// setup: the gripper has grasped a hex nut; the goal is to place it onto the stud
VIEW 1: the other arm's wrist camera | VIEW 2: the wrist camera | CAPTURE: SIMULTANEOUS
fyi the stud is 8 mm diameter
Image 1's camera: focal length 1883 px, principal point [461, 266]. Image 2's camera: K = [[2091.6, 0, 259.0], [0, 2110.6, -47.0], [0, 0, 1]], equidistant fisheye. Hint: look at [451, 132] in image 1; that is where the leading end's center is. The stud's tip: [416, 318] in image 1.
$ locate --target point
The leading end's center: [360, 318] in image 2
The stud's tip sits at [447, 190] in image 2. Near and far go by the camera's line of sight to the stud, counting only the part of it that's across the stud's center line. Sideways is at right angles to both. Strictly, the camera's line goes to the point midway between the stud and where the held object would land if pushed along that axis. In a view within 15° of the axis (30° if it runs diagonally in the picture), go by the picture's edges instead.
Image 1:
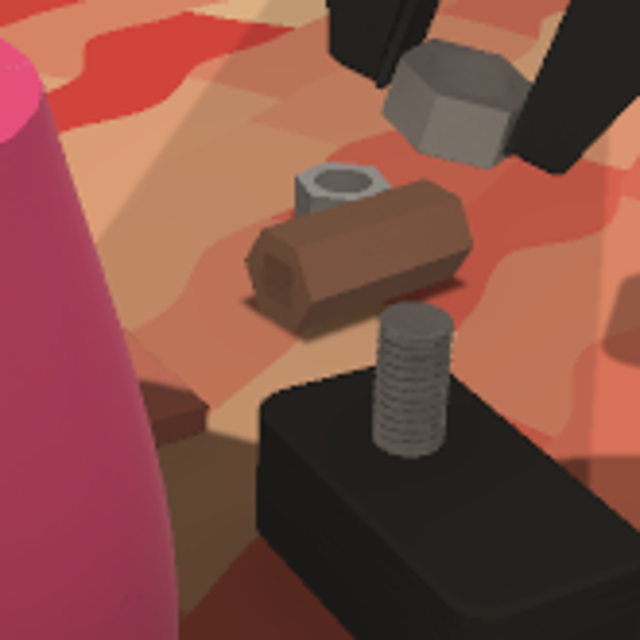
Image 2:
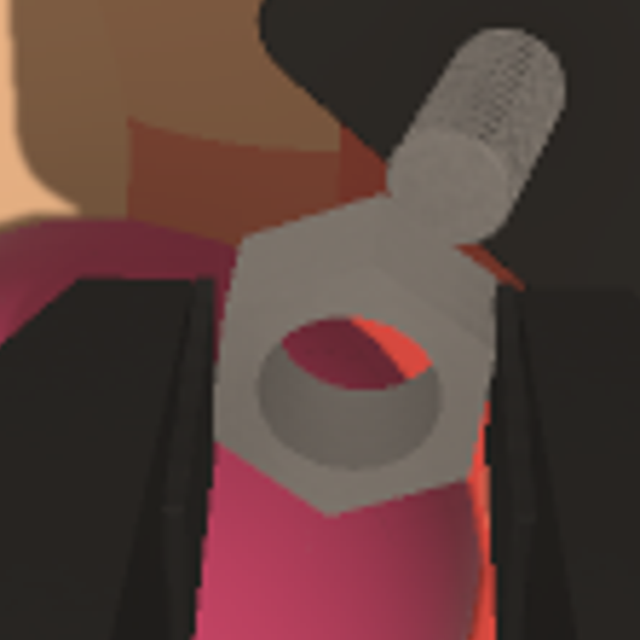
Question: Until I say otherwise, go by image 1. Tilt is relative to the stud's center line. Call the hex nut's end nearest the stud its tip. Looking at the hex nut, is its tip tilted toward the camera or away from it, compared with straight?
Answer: away

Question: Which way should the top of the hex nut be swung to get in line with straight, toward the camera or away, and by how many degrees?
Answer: Away from the camera, 4°

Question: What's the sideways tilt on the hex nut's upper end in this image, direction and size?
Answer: Right, 13°

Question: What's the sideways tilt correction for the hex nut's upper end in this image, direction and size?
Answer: Left, 13°

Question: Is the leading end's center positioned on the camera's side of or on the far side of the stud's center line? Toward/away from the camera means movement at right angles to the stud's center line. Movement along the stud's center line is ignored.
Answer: far side

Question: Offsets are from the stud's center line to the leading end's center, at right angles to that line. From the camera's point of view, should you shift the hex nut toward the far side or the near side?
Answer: The near side

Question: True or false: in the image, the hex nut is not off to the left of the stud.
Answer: True
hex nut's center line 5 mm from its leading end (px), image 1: [465, 89]
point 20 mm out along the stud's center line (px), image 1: [429, 143]
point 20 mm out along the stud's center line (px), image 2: [341, 374]
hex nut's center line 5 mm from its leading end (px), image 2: [352, 374]
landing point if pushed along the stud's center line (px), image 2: [465, 138]
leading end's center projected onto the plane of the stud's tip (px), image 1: [437, 305]
